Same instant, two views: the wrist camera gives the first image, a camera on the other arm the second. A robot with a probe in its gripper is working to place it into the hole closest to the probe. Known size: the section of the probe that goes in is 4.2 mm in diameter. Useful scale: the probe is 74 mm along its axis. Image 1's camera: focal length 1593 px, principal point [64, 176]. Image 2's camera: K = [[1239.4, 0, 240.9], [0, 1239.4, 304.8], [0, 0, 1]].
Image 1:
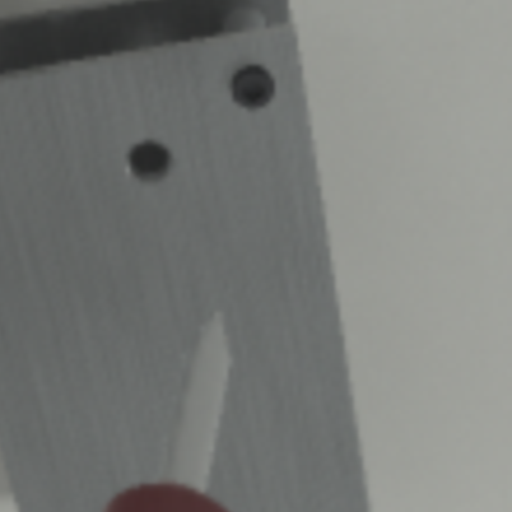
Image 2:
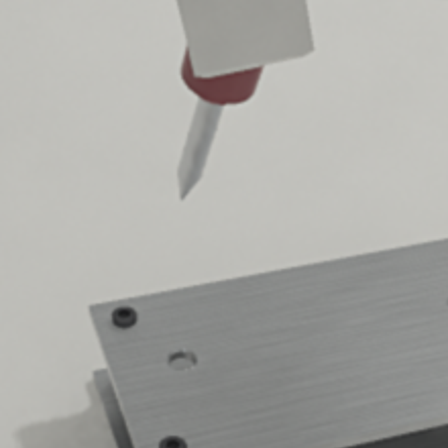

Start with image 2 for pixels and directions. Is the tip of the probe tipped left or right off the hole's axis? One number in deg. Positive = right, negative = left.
-12

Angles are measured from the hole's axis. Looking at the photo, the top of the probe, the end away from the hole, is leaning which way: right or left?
right

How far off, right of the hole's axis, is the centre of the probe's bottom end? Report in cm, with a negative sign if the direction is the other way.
0.0

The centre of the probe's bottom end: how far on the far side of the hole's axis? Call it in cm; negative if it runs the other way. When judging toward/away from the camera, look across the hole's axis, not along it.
0.6

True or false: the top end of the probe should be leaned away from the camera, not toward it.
True
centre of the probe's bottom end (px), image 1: [216, 313]
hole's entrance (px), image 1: [149, 162]
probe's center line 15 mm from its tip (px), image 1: [192, 428]
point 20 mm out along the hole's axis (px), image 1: [148, 251]
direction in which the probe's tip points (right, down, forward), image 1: [0.21, -0.61, 0.77]
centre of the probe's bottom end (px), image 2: [181, 199]
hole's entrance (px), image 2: [181, 359]
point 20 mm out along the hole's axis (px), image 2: [182, 274]
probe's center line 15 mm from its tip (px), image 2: [201, 133]
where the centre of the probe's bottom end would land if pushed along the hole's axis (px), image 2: [180, 334]
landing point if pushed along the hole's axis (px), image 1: [207, 166]

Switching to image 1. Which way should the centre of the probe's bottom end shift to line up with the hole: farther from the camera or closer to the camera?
closer
